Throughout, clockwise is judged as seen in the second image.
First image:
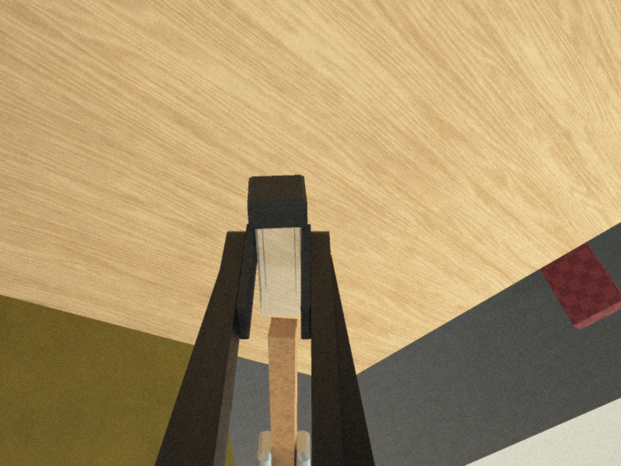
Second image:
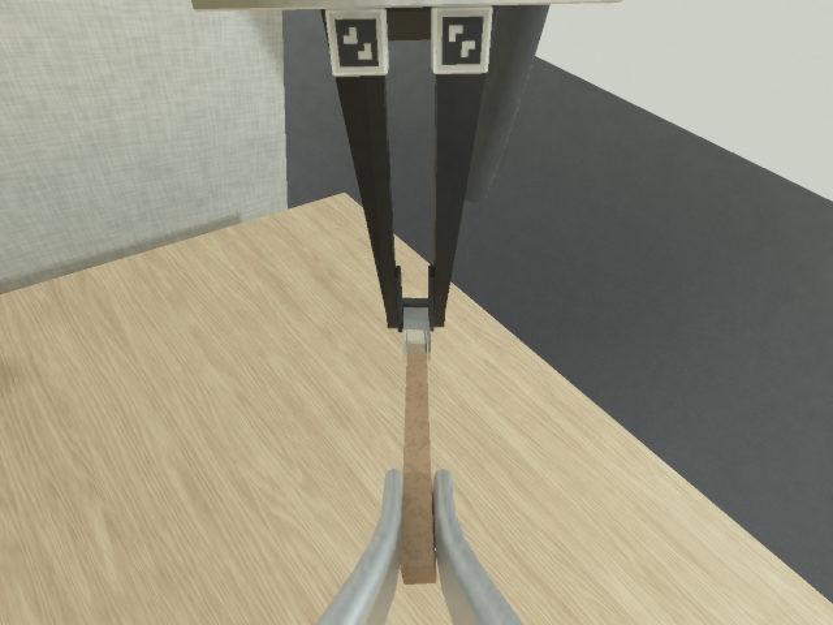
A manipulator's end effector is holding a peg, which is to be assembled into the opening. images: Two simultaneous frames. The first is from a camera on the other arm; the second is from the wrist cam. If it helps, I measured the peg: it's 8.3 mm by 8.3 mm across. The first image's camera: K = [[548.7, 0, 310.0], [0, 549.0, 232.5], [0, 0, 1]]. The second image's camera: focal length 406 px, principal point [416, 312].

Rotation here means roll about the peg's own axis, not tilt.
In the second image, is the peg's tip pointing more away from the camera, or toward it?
away
